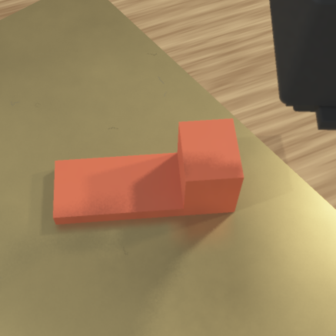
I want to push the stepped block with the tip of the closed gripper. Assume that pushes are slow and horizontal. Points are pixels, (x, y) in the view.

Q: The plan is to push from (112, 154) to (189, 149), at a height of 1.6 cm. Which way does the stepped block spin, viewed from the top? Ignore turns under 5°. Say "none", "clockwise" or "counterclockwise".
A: clockwise
